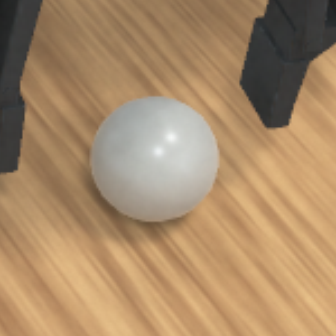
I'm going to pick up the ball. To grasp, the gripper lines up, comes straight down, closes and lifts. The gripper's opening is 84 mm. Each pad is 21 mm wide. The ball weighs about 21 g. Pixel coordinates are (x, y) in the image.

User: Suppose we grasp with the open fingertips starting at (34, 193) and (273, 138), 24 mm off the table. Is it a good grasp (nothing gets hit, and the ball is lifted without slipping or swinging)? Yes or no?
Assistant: Yes
